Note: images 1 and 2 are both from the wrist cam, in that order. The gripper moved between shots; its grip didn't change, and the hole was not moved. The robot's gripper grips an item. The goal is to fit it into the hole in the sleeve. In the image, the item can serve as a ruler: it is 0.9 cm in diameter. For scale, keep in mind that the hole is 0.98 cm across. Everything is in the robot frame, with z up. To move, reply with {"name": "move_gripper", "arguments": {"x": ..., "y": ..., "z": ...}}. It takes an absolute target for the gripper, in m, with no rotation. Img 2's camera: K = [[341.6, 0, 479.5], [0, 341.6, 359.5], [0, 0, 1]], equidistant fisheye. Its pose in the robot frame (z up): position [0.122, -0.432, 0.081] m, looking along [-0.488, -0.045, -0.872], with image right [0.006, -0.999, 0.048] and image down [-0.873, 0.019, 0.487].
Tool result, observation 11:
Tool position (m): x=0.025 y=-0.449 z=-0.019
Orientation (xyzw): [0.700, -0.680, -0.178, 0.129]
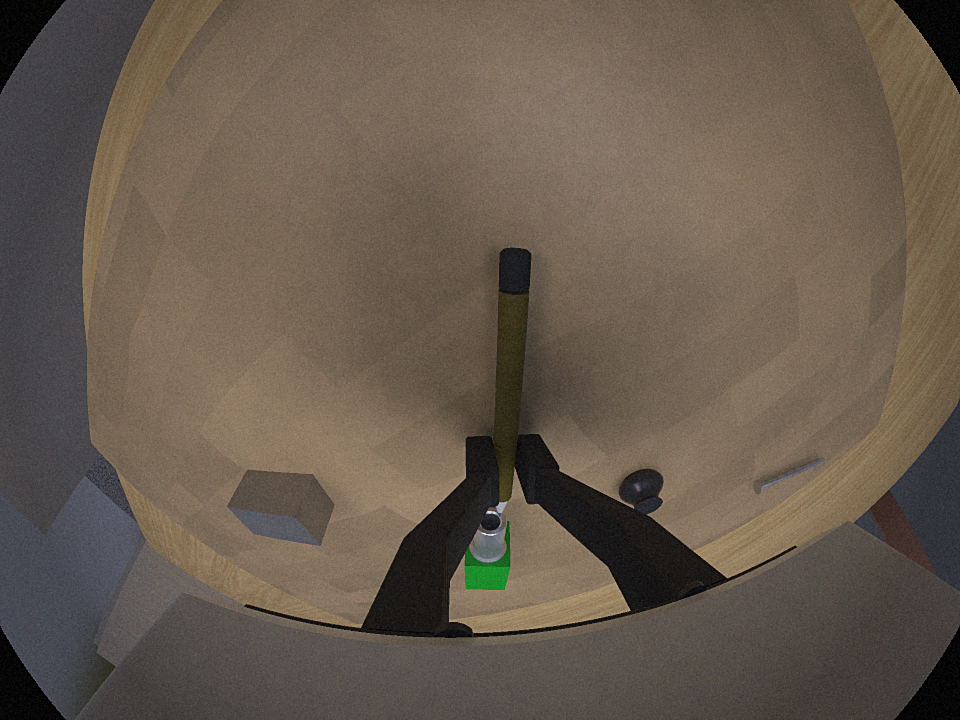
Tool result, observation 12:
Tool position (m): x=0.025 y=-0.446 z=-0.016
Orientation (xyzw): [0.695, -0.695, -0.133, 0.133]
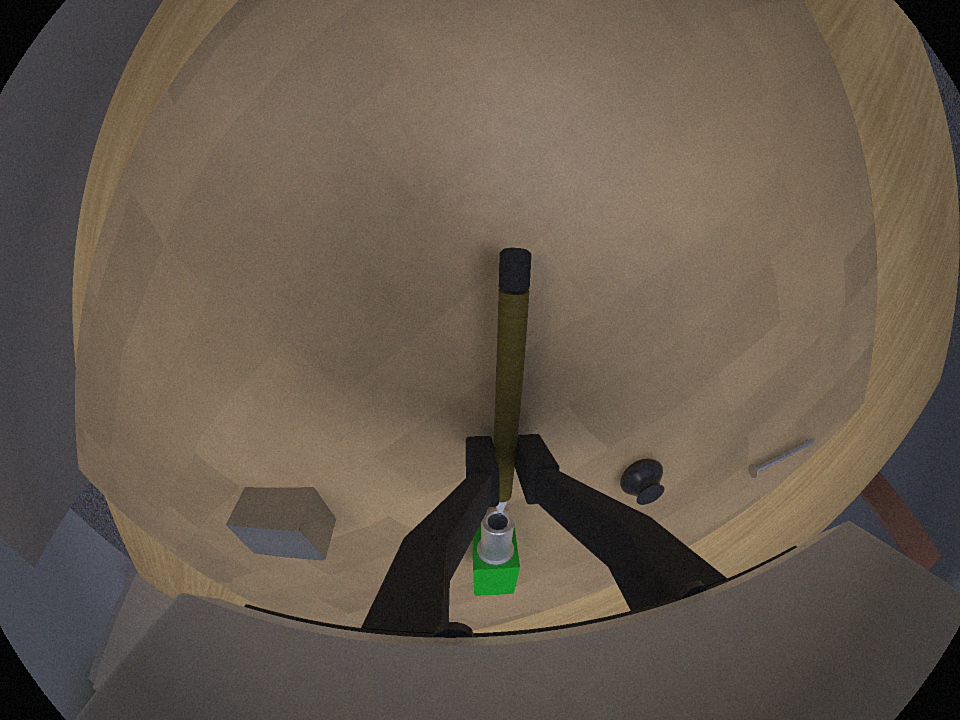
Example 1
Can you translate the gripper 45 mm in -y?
{"name": "move_gripper", "arguments": {"x": 0.025, "y": -0.491, "z": -0.016}}
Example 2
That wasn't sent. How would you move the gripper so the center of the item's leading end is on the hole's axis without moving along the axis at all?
{"name": "move_gripper", "arguments": {"x": 0.025, "y": -0.445, "z": -0.016}}
